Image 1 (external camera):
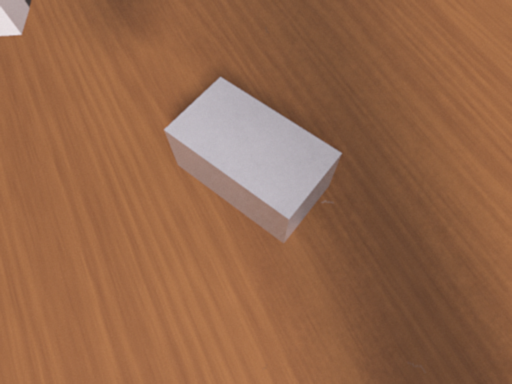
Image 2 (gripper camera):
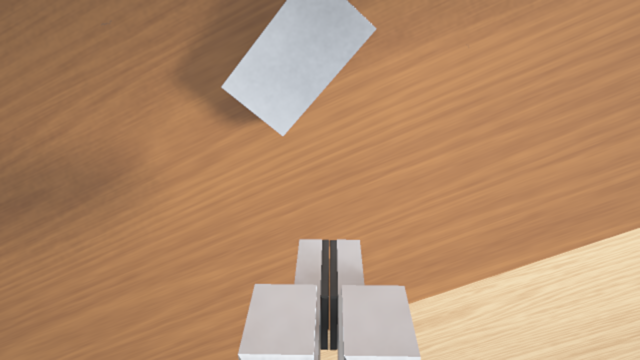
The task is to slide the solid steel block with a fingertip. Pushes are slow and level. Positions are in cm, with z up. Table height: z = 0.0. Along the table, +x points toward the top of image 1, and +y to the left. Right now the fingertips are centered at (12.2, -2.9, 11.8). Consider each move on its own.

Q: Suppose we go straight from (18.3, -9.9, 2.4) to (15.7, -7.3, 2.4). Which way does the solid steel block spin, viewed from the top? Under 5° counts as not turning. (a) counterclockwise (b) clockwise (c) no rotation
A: a

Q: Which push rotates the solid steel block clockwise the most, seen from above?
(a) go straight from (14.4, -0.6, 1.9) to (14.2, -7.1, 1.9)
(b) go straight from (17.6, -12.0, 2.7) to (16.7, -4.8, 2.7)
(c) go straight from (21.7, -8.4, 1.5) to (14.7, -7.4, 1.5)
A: (a)

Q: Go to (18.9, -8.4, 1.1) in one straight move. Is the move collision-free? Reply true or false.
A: false

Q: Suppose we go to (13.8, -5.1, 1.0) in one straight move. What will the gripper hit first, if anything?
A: The solid steel block
